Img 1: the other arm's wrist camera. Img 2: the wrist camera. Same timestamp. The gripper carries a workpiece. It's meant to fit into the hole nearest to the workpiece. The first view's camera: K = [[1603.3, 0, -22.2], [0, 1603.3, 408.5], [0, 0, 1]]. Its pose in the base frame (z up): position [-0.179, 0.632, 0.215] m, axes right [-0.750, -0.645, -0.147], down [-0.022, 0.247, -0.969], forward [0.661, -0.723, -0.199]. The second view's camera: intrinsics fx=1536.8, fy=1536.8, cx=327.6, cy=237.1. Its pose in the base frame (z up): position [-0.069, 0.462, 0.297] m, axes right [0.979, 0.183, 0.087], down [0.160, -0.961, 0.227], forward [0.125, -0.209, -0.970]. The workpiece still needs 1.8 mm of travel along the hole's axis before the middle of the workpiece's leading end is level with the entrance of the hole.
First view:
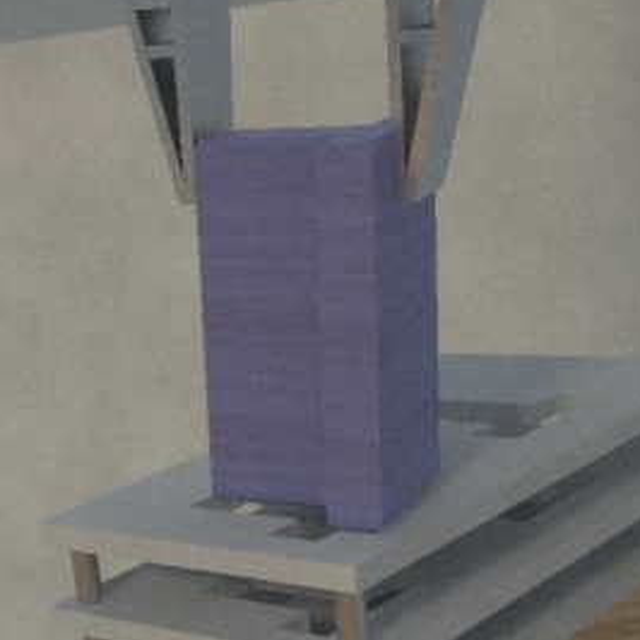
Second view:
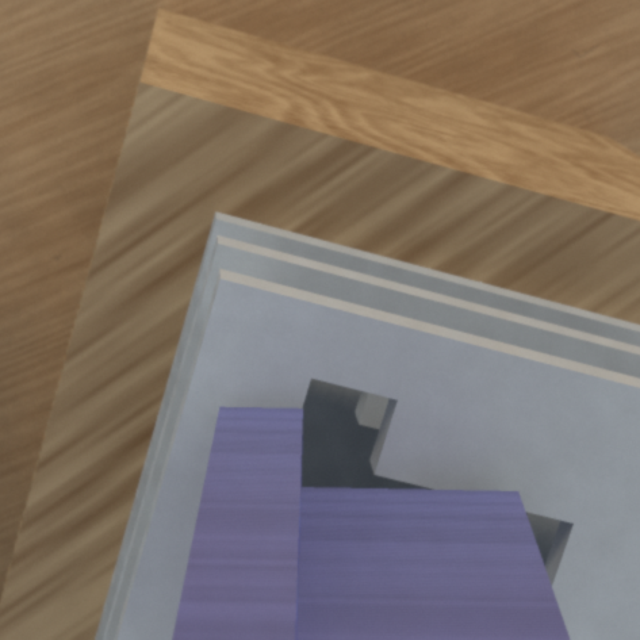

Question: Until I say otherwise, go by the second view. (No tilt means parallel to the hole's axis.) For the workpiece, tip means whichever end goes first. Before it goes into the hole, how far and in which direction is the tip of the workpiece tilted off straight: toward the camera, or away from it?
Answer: 3° away from the camera
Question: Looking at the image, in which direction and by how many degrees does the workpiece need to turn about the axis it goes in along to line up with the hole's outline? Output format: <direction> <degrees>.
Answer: clockwise 15
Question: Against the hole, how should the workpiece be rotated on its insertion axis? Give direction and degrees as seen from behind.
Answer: Clockwise 15°
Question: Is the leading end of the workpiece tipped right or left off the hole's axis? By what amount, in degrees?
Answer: right, 4°
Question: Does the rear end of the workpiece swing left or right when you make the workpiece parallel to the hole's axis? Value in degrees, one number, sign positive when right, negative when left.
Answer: 4
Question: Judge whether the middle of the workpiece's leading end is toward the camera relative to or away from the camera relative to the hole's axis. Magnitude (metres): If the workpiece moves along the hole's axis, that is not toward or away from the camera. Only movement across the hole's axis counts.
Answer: toward, 0.003 m
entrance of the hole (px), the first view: (291, 502)
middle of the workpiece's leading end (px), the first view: (317, 495)
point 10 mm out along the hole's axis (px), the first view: (285, 449)
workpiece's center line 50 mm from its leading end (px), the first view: (307, 215)
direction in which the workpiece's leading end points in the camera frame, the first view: [0.09, 0.96, 0.26]
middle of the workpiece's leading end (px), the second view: (366, 547)
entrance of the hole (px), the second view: (412, 552)
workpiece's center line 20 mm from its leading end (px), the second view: (372, 626)
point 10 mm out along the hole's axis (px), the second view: (425, 591)
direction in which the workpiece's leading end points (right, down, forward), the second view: [-0.01, -0.20, 0.98]
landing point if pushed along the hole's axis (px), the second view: (365, 540)
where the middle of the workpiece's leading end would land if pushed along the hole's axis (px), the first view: (318, 505)
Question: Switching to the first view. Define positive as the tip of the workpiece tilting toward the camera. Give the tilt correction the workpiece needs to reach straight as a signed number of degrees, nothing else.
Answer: 3
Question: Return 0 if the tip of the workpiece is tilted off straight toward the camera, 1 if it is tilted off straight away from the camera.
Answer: 1
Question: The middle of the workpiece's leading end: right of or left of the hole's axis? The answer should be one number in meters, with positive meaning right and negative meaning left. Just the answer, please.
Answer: 0.005
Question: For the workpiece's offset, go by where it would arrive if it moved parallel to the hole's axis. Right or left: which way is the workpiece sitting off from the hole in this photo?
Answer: right
